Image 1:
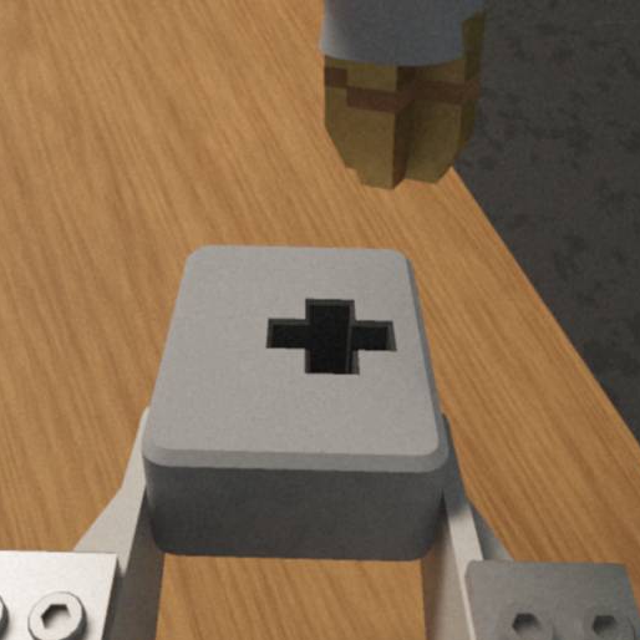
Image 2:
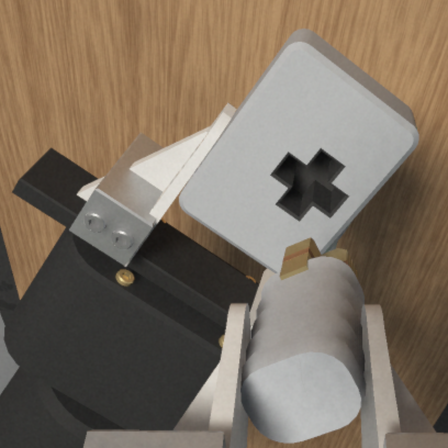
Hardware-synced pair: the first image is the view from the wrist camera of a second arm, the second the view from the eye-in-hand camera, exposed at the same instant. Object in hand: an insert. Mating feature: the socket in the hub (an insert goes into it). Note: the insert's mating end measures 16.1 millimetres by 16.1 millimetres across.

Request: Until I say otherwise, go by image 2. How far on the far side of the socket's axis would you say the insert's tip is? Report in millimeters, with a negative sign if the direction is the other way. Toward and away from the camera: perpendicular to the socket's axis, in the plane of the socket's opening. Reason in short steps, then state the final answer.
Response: Image 2: leading end at [316, 265], socket at [309, 185]
Image 1: leading end at [395, 170], socket at [330, 334]
Let g be the gap along the axis, d the offset away from image 2's camera, and s the offset to the right in image 2
s ≈ 3.5 mm
In image 2 it looks 16.1 mm out along the axis: 0.37 g + 0.93 d - 0.03 s = 16.1
In image 1 it looks 19.7 mm out along the axis: 0.81 g - 0.49 d + 0.33 s = 19.7
Solving: g = 26.9 mm, d = 6.7 mm
So: +6.7

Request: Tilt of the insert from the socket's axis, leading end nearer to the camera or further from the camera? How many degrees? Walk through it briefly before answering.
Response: Leading end at [316, 265]
30 mm back along its center line: [307, 341]
If it were straight, that would be at [309, 349]
The difference has a component of 7.0 px nearer to the camera
At about 4.89 px/mm, that's 7.0 / 4.89 = 1.4 mm
Its rear end leans asin(1.4 / 30) = 3° that way, so its leading end points further from the camera
So: 3° further

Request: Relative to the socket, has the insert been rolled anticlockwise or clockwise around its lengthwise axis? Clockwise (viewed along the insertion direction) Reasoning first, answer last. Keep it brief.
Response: Across its leading end, its midline runs from [292, 275] to [341, 255]
Matched to the socket, that would run from [300, 284] to [333, 246]
So it's rolled about 27° clockwise
So: clockwise

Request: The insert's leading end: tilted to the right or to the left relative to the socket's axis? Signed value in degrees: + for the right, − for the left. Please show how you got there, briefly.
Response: Leading end at [316, 265]
30 mm back along its center line: [307, 341]
If it were straight, that would be at [309, 349]
The difference has a component of 2.9 px to the left
At about 5.91 px/mm, that's 2.9 / 5.91 = 0.5 mm
Its rear end leans asin(0.5 / 30) = 1° that way, so its leading end points to the right
So: +1

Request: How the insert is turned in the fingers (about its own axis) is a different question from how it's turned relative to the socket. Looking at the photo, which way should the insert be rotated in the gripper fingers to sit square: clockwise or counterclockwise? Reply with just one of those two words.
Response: clockwise

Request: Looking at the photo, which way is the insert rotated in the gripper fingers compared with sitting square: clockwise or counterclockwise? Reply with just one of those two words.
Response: counterclockwise

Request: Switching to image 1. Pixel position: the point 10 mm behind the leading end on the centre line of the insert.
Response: [400, 85]

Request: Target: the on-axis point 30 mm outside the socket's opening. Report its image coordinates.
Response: [341, 131]

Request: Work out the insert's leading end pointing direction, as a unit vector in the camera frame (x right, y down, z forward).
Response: [0.02, 0.83, 0.55]

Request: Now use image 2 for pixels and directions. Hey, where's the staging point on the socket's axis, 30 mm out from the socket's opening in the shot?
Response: [302, 241]

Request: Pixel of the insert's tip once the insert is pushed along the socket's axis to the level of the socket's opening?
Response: [321, 212]

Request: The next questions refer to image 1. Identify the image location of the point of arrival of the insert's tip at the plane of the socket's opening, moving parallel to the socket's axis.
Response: [378, 351]
